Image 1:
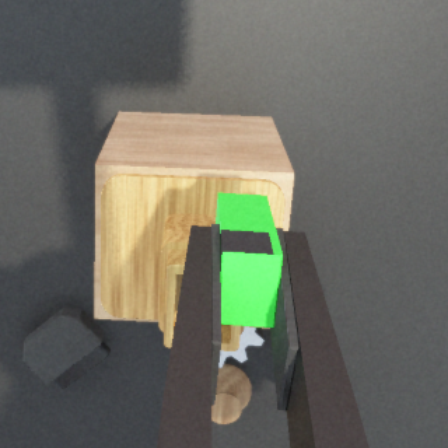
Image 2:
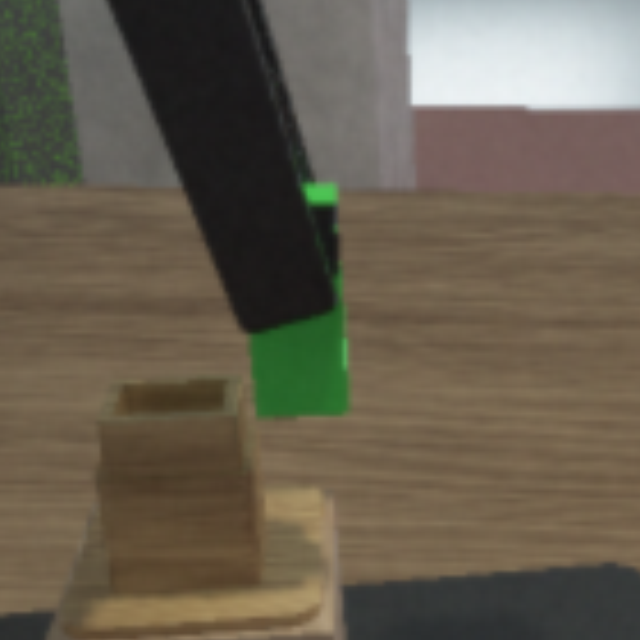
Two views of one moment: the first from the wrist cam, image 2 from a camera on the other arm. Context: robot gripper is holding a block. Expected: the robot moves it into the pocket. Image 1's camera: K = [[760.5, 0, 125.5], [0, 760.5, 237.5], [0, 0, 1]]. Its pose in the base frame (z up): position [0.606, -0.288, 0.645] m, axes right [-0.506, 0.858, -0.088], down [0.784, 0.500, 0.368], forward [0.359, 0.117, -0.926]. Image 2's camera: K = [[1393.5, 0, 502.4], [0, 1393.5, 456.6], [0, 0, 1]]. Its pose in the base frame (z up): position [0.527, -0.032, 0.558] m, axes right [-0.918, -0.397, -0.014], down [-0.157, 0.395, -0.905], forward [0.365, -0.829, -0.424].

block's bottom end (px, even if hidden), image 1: [239, 224]
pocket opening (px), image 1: [203, 309]
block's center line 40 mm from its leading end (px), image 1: [248, 289]
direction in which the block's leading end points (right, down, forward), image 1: [0.09, -0.37, 0.93]
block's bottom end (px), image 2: [304, 404]
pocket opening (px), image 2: [171, 396]
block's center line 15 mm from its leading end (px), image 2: [298, 330]
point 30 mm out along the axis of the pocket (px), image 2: [153, 246]
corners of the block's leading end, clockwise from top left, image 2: [262, 394], [347, 390], [347, 414], [258, 419]
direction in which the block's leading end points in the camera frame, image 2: [0.01, 0.91, 0.42]
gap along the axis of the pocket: 0 mm
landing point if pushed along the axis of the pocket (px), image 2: [304, 405]
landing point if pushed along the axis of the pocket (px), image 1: [239, 224]

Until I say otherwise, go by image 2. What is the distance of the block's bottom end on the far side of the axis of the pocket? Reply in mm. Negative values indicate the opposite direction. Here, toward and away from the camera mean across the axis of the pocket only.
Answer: -11

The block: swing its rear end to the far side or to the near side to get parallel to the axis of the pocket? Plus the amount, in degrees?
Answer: 0 degrees

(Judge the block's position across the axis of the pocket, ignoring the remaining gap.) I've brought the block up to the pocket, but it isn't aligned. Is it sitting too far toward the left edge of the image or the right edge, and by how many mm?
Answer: The right edge, 25 mm
